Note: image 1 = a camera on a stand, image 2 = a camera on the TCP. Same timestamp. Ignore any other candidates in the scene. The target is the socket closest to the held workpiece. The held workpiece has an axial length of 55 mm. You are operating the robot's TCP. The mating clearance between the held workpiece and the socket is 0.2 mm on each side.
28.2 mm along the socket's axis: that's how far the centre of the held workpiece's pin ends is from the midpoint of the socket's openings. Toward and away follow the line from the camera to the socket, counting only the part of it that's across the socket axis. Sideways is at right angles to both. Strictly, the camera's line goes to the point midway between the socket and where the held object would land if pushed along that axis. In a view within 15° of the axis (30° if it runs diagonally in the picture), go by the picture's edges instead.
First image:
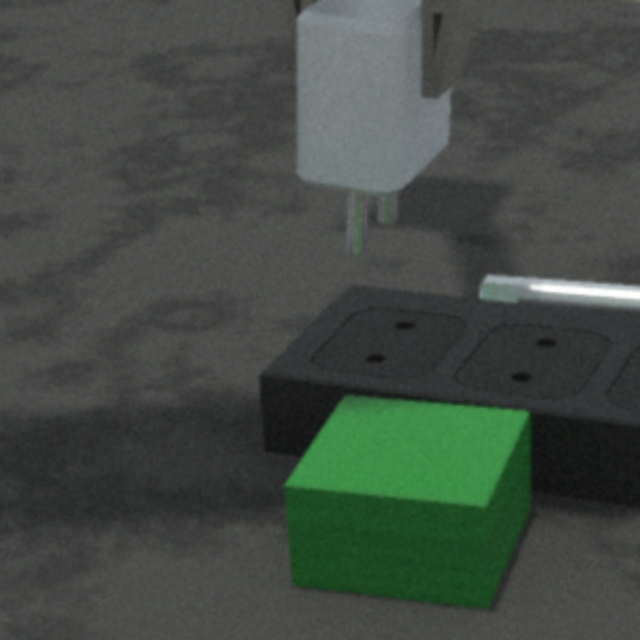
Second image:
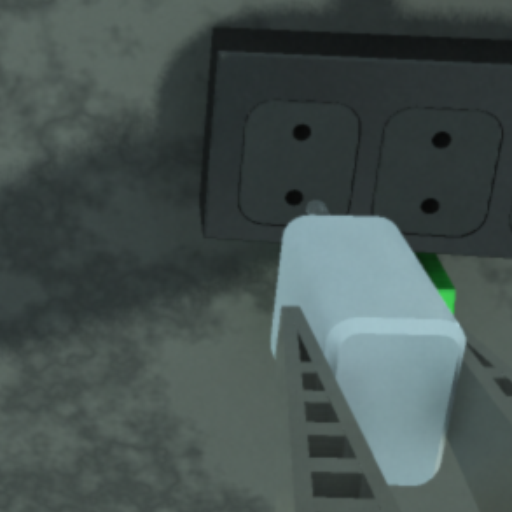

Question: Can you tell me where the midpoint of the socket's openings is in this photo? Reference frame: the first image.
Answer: (390, 342)
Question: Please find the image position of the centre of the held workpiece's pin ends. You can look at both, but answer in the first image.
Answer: (371, 237)
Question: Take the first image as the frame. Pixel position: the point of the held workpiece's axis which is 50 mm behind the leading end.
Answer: (377, 18)
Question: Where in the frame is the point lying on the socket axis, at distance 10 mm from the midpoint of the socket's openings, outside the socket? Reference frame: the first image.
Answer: (388, 302)
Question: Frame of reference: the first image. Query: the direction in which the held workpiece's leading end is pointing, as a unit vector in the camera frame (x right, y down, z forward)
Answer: [-0.01, 0.87, 0.49]
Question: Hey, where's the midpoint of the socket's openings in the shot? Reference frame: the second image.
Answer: (297, 165)
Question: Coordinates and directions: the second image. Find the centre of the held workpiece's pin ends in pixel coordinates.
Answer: (310, 242)
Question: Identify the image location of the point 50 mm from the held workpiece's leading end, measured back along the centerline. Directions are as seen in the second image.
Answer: (379, 393)
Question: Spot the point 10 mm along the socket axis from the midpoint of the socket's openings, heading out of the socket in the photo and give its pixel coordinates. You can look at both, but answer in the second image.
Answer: (304, 183)
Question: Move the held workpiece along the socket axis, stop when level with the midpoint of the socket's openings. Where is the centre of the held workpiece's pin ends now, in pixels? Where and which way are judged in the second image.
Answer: (292, 185)
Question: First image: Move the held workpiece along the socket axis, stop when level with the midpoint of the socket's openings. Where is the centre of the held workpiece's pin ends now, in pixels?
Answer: (377, 351)
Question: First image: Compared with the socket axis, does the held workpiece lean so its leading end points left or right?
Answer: left
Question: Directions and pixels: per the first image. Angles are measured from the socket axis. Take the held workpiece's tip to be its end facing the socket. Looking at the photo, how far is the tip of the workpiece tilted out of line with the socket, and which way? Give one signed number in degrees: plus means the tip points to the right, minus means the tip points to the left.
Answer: -4°
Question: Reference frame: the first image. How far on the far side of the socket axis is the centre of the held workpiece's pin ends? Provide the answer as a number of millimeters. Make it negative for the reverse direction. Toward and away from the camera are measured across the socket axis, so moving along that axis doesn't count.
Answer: -5.0
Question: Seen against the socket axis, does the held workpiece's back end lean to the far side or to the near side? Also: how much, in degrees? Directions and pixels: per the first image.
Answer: near side, 3°
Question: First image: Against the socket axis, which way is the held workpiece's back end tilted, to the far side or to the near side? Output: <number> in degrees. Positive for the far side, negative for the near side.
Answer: -3
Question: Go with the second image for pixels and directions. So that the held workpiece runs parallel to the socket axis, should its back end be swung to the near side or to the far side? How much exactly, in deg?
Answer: near side, 3°
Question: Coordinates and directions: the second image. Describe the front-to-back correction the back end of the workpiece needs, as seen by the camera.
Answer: Leaning toward the camera
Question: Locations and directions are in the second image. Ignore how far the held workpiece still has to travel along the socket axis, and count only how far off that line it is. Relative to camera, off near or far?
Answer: Far
